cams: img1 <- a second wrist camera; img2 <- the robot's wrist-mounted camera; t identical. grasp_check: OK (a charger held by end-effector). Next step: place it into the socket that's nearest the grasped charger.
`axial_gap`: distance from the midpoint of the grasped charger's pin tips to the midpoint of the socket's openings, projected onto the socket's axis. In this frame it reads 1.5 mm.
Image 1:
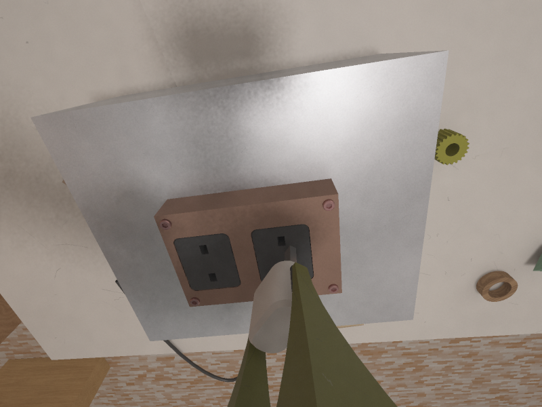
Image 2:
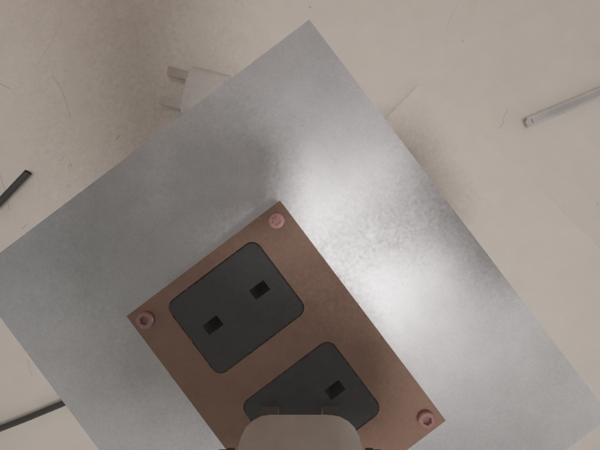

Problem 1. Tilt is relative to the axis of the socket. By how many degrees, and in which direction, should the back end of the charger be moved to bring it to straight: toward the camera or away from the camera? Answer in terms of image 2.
2°, away from the camera
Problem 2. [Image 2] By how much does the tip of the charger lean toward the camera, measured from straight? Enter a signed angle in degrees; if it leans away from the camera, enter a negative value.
-2°
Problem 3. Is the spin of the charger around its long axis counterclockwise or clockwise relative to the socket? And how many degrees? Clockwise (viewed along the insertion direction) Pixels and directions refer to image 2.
clockwise, 37°
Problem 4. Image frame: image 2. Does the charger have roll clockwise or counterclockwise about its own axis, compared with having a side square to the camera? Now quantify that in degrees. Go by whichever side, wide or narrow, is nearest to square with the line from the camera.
0°
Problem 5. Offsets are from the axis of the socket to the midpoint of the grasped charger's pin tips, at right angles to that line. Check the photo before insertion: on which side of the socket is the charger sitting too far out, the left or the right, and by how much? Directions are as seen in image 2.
The left, 4.1 mm
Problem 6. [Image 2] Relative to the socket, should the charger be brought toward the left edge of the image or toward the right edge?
It should be brought toward the right edge.
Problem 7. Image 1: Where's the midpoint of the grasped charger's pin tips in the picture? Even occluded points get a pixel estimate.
(281, 262)
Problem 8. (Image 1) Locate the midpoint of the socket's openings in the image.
(283, 256)
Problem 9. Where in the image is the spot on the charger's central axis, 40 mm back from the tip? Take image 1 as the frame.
(279, 316)
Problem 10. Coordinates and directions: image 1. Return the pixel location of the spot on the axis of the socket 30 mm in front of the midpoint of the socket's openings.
(284, 293)
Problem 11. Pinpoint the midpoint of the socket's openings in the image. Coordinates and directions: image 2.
(311, 407)
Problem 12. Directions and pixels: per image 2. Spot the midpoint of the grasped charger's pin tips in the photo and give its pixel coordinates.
(300, 411)
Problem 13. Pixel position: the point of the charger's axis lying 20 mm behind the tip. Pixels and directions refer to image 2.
(300, 449)
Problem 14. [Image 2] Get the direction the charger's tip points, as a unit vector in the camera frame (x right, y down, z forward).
[0.00, 0.04, 1.00]
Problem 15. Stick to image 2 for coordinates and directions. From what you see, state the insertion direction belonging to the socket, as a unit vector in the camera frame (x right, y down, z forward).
[0.00, 0.01, 1.00]
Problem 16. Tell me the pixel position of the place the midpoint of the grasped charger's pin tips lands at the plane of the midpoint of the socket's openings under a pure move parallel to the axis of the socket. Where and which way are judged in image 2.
(300, 408)
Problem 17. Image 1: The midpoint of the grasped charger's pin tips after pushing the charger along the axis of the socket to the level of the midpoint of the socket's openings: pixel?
(280, 261)
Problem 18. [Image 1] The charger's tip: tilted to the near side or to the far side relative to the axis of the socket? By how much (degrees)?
far side, 1°
